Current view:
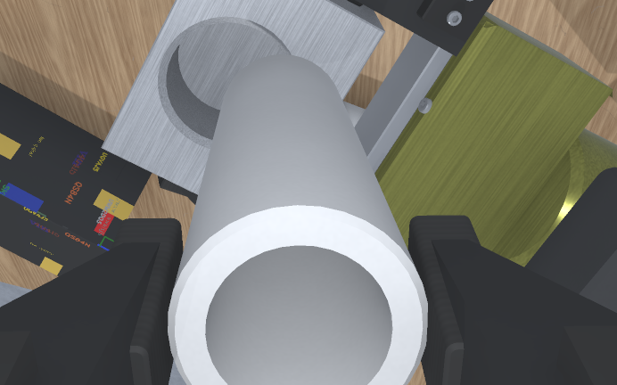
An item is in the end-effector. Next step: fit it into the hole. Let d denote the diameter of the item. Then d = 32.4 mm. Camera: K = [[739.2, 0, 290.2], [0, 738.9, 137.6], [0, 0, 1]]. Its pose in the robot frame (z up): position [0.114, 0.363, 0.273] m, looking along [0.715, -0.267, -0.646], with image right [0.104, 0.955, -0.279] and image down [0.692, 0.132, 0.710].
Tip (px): [282, 114]
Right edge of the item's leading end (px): [341, 120]
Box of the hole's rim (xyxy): [165, 24, 291, 144]
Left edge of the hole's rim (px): [165, 79]
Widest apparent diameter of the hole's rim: 127 px
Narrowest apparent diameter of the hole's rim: 120 px
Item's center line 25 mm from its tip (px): [284, 139]
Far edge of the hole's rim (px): [223, 144]
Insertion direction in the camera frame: [-0.01, -0.37, 0.93]
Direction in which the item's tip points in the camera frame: [-0.03, -0.27, 0.96]

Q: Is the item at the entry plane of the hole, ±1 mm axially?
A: No
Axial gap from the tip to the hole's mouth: 8.3 mm
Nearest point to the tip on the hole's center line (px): [226, 96]
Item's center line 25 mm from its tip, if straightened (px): [282, 150]
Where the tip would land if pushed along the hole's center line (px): [282, 104]

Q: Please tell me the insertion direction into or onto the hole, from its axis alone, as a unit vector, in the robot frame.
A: [0.41, -0.31, -0.86]

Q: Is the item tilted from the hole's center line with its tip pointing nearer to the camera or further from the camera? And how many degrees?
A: 6 deg further

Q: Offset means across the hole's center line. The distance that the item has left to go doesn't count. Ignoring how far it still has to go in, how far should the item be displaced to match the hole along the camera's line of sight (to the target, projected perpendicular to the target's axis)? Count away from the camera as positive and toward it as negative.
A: -3.4 mm

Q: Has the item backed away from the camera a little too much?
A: Yes

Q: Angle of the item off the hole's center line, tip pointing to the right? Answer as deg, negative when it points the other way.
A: 0

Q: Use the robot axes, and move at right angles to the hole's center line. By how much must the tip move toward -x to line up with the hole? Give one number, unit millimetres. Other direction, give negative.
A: 6.3

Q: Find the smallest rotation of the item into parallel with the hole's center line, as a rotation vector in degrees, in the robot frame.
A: [2, 6, -1]

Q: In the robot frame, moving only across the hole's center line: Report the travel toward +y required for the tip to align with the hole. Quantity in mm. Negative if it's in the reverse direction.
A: -14.1
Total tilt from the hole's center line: 6 deg
